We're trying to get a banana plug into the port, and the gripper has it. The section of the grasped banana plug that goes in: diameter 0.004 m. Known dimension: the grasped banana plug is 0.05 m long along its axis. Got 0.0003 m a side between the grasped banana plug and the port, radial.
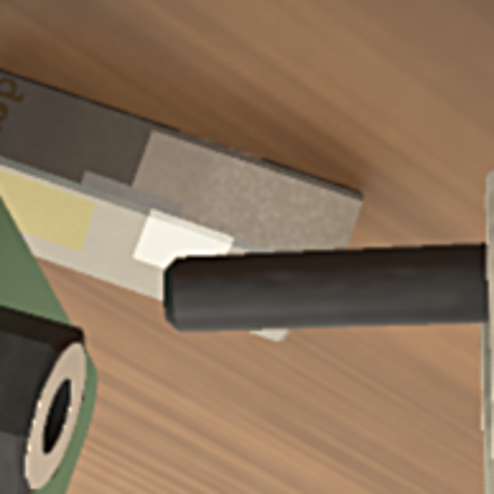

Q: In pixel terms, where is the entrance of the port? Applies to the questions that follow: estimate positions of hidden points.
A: [56, 416]

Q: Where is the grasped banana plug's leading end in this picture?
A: [165, 294]

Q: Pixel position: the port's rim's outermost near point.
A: [45, 414]

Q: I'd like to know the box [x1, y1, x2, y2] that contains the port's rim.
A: [40, 377, 71, 454]

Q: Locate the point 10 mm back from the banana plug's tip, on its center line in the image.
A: [367, 287]

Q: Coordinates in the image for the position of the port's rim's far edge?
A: [66, 417]

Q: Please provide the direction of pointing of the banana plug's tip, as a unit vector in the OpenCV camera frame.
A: [-0.95, 0.03, 0.30]

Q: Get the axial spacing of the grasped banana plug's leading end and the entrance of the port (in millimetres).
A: 6.0 mm

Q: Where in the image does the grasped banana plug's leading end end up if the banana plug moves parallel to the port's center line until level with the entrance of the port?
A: [58, 265]

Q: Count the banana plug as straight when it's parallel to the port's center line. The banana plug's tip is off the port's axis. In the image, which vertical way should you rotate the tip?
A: Up

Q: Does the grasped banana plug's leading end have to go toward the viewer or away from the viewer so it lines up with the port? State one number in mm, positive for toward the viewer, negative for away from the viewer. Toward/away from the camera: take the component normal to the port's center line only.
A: -8.3

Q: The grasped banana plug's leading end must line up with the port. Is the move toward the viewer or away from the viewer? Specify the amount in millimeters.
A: Away, 8.3 mm

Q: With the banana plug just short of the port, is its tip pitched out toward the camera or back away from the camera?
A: Out toward the camera

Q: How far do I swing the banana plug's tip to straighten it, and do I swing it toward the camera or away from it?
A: 5.0°, away from the camera

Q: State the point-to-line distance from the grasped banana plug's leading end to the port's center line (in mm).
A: 11.5 mm
